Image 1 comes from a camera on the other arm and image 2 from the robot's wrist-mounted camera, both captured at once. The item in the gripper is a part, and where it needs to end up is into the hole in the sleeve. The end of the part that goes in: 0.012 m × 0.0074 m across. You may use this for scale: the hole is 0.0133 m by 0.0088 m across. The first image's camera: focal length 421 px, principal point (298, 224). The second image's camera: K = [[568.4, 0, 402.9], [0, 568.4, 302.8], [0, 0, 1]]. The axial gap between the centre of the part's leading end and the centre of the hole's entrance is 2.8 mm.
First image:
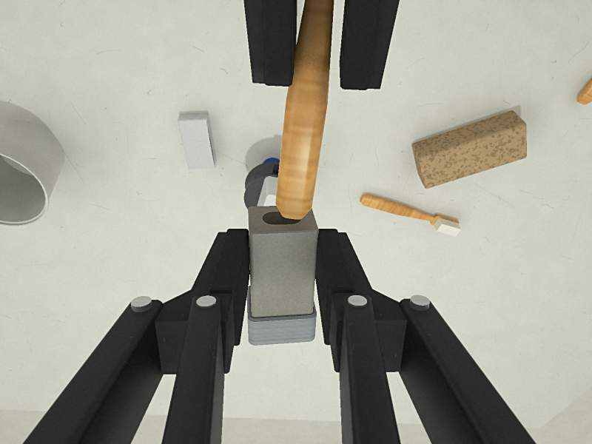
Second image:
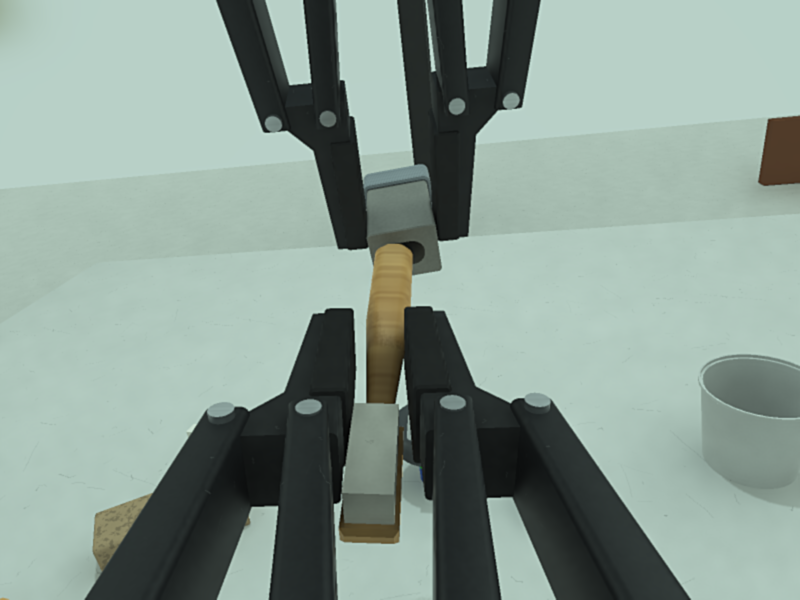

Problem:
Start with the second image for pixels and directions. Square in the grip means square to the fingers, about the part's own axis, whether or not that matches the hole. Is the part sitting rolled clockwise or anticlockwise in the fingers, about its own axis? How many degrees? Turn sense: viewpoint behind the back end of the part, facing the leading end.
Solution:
0°

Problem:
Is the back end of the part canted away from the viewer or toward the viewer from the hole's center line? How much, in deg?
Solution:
2° away

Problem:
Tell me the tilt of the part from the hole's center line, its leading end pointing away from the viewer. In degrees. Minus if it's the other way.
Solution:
-2

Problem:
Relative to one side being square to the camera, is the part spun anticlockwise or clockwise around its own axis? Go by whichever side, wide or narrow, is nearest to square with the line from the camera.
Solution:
Anticlockwise

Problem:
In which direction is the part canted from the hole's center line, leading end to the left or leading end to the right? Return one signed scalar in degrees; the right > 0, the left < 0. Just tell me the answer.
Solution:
5

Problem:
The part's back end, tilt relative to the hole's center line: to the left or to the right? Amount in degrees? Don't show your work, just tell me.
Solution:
5° left

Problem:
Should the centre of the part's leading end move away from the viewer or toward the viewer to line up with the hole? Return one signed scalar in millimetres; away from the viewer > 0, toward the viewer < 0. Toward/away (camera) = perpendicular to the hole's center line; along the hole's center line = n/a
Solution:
3.4

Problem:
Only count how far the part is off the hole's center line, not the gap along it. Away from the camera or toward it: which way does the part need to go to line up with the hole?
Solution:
away

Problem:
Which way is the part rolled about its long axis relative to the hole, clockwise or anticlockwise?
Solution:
Clockwise

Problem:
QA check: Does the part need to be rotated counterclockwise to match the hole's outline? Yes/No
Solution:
Yes
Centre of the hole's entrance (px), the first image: (282, 217)
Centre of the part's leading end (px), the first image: (292, 215)
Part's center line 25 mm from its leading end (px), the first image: (301, 142)
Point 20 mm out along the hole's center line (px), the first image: (282, 162)
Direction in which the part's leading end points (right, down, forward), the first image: [-0.12, 0.87, 0.48]
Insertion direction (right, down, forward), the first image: [-0.03, 0.86, 0.52]
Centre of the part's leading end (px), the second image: (394, 249)
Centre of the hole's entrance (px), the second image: (405, 253)
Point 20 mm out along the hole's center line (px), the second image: (408, 286)
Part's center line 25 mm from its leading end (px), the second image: (390, 295)
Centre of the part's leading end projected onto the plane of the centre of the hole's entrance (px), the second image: (394, 245)
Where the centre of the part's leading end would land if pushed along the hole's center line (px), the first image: (292, 223)

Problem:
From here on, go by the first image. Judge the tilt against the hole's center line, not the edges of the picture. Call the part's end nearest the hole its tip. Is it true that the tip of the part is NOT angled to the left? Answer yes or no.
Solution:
no

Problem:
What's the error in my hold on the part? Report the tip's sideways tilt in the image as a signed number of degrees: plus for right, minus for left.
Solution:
-5°

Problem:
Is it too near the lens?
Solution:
Yes

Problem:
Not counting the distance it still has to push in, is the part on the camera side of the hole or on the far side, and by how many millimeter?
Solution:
On the camera side, 3.4 mm.
